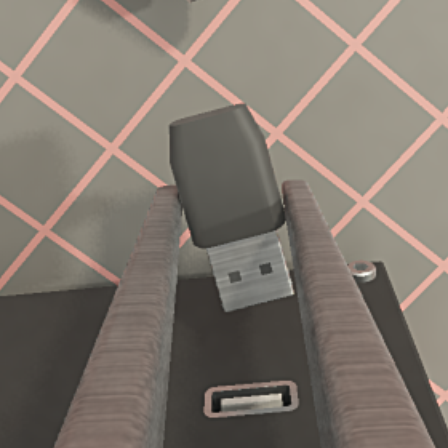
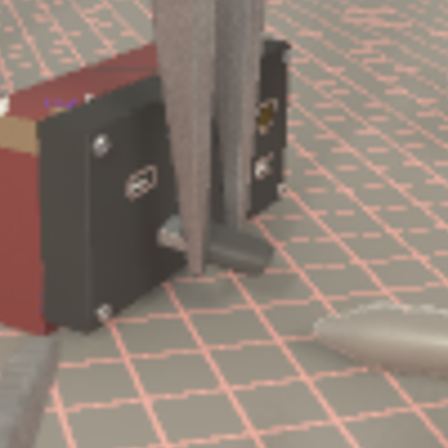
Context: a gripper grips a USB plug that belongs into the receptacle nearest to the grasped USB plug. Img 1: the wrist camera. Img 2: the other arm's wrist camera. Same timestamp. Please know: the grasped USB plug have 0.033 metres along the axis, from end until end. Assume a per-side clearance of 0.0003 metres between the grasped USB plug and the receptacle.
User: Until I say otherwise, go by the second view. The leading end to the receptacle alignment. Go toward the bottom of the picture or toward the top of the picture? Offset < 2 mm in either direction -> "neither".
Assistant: Up
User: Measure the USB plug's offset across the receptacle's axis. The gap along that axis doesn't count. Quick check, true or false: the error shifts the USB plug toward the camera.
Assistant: False
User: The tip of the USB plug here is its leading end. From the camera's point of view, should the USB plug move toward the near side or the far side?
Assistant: Toward the near side.
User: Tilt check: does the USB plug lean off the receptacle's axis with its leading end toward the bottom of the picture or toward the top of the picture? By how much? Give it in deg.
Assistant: Up, 4 degrees
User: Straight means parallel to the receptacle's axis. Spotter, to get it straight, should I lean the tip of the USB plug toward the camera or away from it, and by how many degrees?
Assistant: Away from the camera, 12°
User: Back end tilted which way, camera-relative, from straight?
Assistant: Away from the camera.
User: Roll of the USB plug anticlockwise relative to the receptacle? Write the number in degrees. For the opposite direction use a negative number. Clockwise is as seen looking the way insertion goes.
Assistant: 1
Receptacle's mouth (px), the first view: [251, 398]
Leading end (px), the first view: [259, 299]
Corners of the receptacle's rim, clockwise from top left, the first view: [211, 391], [289, 384], [292, 406], [210, 413]
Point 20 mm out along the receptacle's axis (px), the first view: [238, 286]
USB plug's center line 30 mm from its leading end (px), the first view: [211, 129]
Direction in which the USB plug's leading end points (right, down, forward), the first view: [0.26, 0.96, 0.15]
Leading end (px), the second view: [165, 228]
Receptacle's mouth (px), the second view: [141, 182]
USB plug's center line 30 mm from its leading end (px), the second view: [259, 257]
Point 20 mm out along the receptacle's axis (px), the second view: [199, 194]
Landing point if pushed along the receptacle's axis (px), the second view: [137, 221]
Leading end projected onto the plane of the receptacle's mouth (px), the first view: [264, 350]
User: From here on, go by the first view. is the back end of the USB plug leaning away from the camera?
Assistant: yes
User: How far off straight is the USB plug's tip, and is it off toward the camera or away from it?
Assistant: 9°, toward the camera
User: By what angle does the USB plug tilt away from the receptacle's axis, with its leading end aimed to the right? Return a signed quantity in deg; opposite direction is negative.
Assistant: 9
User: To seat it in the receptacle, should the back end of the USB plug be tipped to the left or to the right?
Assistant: right
